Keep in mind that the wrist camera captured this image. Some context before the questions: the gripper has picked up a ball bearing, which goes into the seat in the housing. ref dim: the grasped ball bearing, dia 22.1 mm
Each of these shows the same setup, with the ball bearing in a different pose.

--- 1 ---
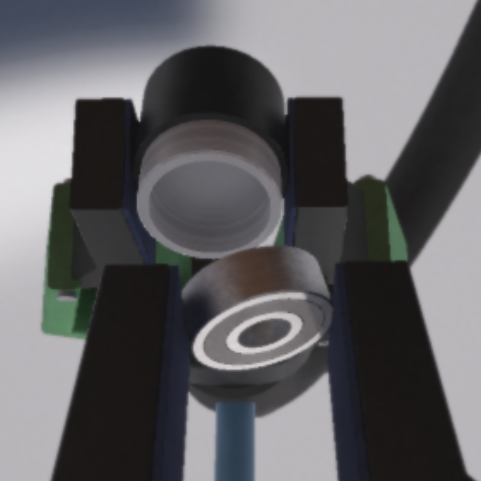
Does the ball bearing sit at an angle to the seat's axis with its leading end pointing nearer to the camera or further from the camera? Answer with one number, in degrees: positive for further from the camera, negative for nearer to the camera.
-10
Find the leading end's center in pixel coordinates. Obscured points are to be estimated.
(250,289)
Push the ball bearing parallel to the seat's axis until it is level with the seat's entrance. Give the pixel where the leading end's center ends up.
(250,175)
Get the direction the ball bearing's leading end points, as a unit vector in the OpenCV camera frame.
[-0.28, -0.83, 0.49]

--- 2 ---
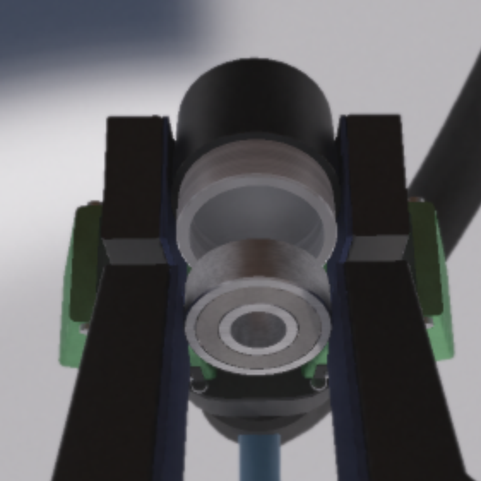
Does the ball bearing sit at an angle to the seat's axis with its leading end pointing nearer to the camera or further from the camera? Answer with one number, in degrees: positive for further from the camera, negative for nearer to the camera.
0
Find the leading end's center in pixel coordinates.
(257,290)
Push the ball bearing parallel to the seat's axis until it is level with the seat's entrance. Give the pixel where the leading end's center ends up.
(256,238)
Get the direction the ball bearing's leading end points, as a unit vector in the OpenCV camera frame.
[-0.04, -0.73, 0.68]

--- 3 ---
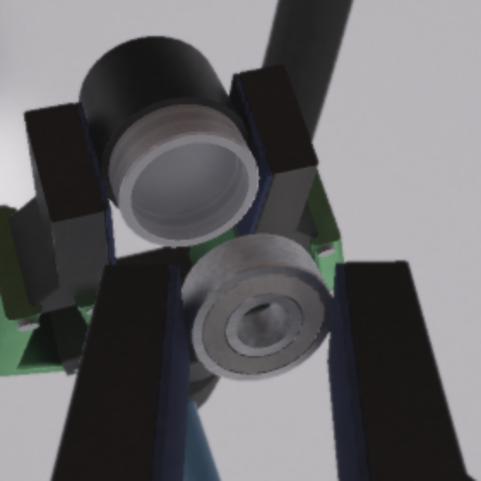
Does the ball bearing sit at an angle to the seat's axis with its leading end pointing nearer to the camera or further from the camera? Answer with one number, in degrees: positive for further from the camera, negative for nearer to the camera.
10
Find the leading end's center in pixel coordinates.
(250,294)
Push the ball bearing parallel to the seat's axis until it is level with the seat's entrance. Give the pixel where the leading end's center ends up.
(194,172)
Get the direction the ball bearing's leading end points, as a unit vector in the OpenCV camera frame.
[-0.29, -0.58, 0.76]

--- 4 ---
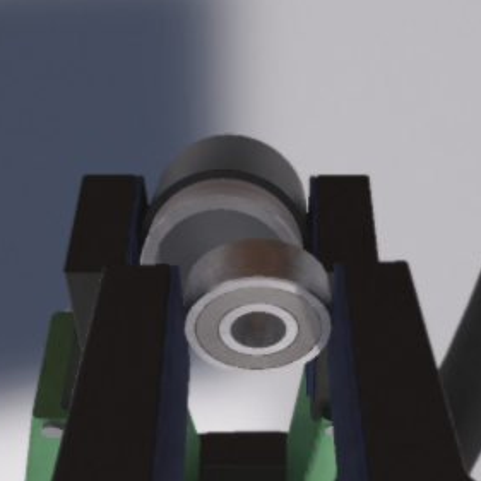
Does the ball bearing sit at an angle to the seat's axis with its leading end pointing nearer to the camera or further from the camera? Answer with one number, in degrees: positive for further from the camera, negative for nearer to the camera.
-21
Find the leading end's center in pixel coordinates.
(257,290)
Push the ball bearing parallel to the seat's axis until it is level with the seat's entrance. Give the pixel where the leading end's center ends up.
(258,275)
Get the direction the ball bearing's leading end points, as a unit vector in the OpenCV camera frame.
[-0.04, -0.73, 0.68]

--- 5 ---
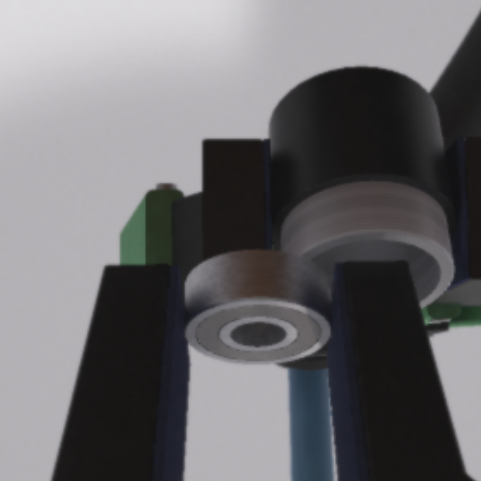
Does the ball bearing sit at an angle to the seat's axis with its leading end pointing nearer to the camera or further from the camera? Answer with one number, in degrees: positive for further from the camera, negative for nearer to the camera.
-2
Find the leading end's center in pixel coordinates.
(257,288)
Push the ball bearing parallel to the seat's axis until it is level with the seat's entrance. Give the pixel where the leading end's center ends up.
(257,284)
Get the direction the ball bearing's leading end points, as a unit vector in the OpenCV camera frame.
[-0.03, -0.87, 0.49]

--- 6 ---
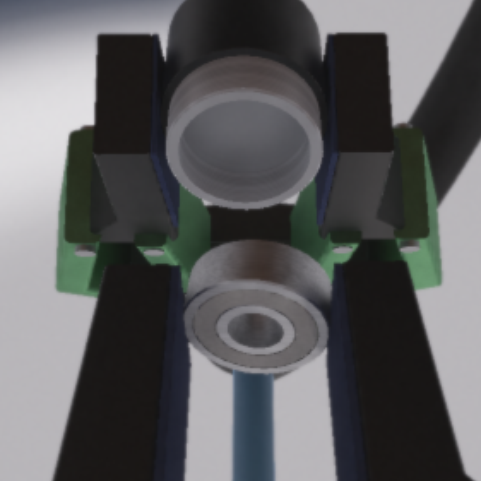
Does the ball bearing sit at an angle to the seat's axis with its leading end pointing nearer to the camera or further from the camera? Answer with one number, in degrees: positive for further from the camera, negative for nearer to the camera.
1
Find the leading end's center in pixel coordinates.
(260,290)
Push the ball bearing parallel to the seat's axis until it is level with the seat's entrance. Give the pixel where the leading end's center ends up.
(258,178)
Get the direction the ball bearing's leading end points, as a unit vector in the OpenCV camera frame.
[0.07, -0.75, 0.66]
